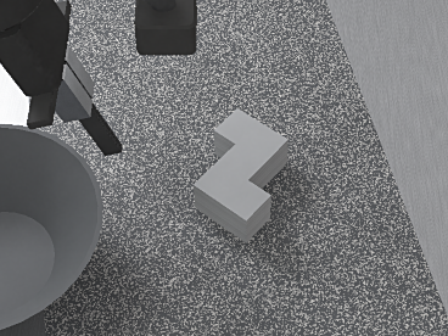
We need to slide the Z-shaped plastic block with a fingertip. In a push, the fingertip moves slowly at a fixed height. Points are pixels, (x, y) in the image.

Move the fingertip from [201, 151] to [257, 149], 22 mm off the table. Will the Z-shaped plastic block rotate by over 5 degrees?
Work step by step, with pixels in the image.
In the image, it goes mostly right.
The center of mass is at [241, 173]. Projected to the push's height, it's at [241, 167].
The push's line passes above the center of mass.
Pushing right, above the center of mass, turns it clockwise.
Answer: Yes
